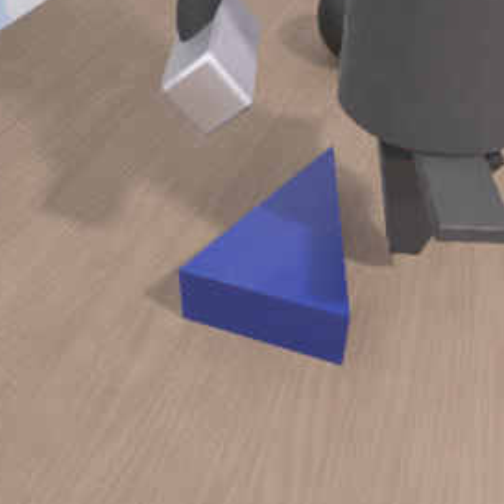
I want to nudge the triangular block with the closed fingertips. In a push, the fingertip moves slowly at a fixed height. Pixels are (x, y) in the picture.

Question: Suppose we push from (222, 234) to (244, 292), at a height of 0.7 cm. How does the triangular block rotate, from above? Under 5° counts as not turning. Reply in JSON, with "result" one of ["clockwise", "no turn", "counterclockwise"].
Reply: {"result": "counterclockwise"}
